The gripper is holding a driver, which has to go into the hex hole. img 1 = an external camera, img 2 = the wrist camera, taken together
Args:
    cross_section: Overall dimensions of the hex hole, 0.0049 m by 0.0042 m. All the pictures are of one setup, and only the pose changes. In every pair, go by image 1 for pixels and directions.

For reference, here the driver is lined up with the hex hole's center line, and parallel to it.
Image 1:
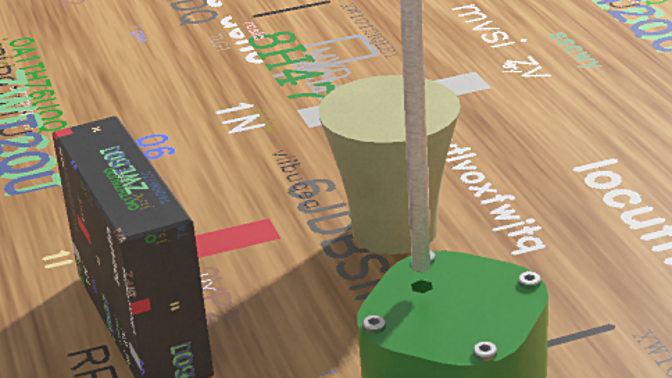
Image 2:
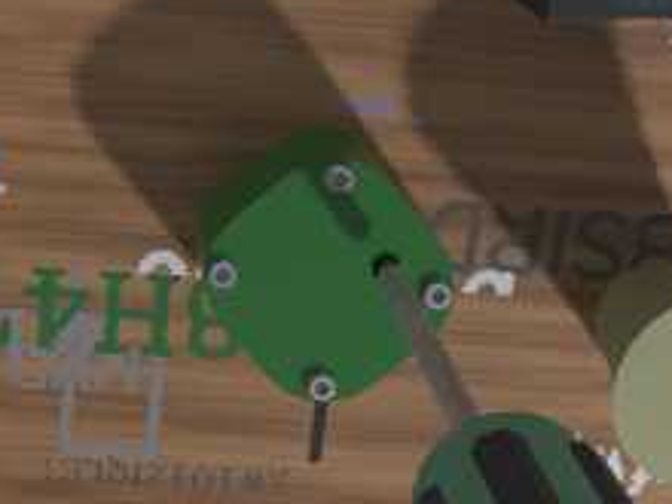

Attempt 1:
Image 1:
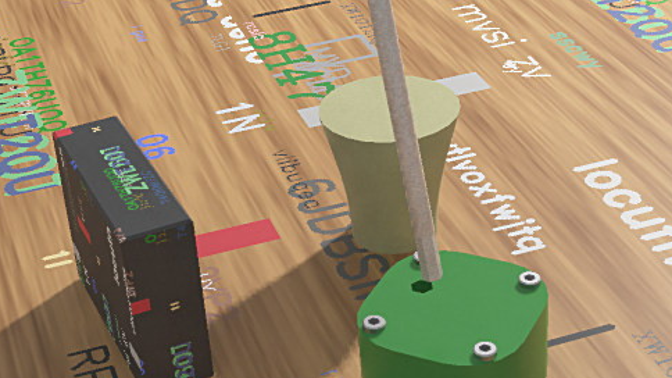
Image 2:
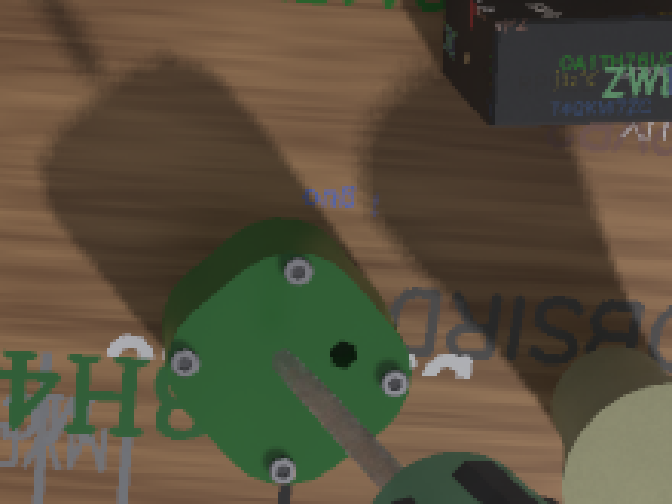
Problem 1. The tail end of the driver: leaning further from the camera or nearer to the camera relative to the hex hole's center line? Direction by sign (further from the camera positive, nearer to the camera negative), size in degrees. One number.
4.7
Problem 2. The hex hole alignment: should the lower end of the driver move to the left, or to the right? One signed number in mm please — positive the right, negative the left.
-2
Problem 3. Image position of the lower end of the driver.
[432, 277]

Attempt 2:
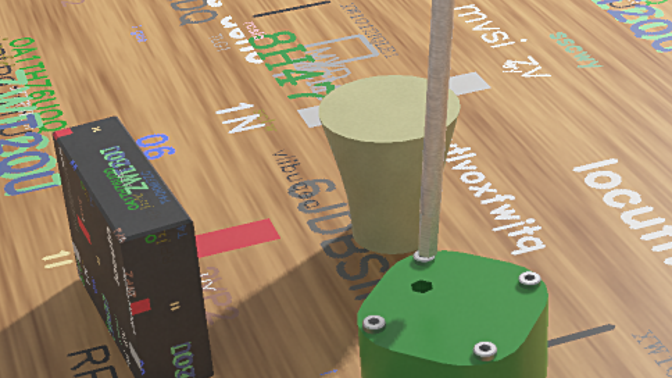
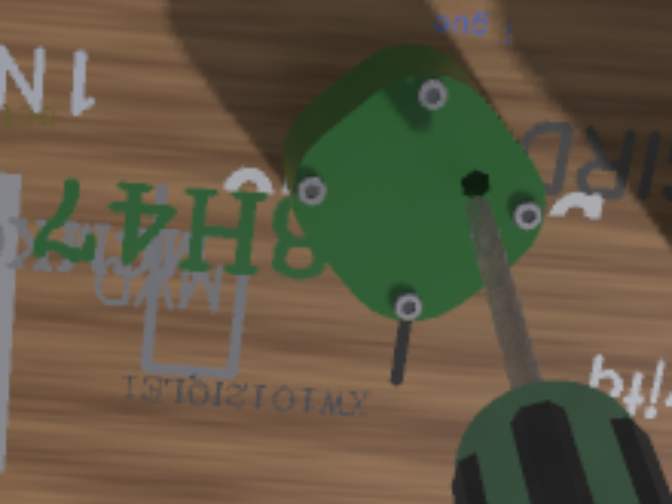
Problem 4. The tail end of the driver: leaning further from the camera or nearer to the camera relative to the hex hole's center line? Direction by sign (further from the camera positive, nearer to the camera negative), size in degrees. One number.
-2.0
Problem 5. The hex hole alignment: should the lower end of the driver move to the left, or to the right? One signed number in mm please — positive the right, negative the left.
-1
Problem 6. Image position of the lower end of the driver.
[427, 253]

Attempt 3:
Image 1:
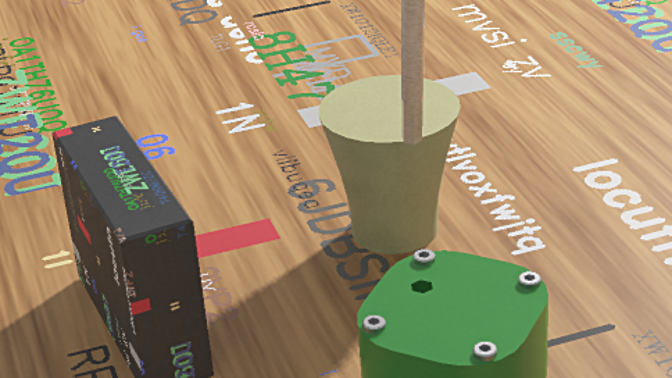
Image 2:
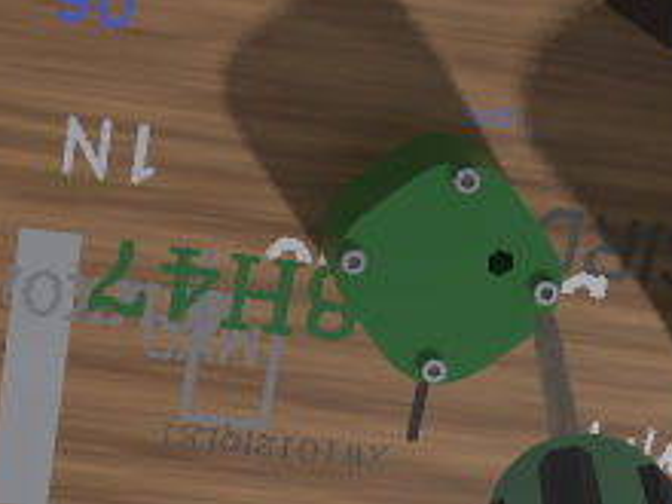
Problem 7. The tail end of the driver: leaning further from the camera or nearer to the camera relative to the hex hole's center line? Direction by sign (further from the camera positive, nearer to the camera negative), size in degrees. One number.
-10.8
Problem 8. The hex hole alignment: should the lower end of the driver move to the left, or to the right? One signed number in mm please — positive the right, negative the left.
1
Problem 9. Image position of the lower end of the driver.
[412, 139]

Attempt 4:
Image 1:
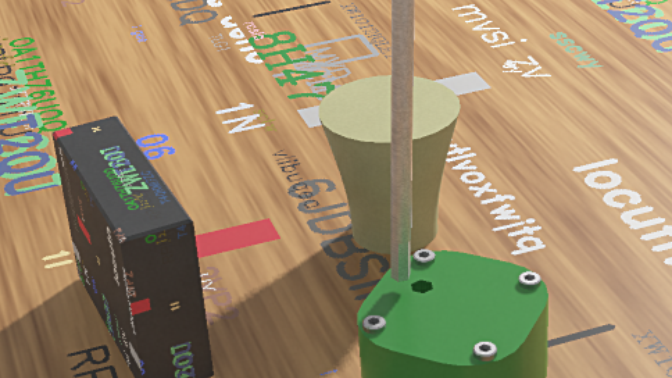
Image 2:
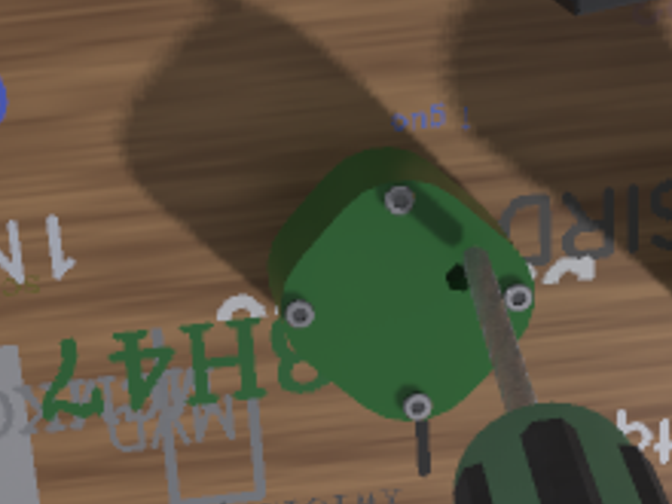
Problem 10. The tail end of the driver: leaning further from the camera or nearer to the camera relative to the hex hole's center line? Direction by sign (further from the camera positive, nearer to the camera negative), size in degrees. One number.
-5.1
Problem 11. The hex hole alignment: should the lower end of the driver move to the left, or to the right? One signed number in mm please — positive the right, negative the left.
4
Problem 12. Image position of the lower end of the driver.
[400, 276]
